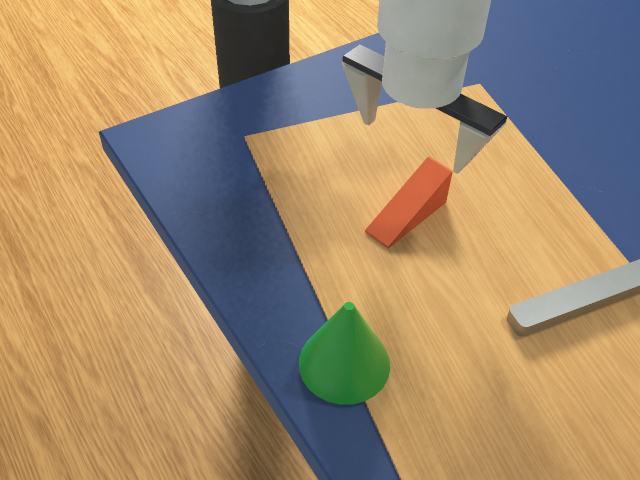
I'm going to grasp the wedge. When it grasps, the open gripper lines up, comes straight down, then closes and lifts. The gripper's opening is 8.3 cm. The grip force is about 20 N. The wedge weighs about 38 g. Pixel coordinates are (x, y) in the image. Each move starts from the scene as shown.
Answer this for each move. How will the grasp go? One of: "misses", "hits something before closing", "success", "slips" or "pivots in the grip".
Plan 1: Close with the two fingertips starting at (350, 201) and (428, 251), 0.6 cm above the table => success
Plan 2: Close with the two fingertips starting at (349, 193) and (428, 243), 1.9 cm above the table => misses
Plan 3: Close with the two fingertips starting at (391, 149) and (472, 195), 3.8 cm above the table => misses
